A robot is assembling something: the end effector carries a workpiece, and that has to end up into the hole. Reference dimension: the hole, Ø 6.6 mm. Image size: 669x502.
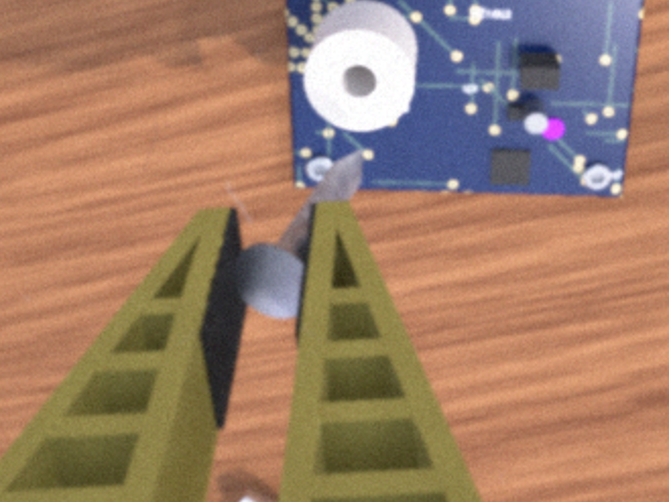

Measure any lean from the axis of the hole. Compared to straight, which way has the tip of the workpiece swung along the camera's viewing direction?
Toward the camera
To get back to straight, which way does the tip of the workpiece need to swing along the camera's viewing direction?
Away from the camera
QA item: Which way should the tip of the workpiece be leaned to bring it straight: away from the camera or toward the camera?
The tip should be leaned 3° away from the camera.
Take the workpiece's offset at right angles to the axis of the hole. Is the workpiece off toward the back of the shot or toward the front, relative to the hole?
Toward the back
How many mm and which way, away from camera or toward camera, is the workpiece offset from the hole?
8.9 mm away from the camera.
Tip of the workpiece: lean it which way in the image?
Left
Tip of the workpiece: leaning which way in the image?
Right
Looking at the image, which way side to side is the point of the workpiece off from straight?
Right
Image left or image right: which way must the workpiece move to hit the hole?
Image left
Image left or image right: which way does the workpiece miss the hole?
Image right
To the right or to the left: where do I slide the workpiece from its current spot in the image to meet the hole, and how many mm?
To the left, 2.6 mm
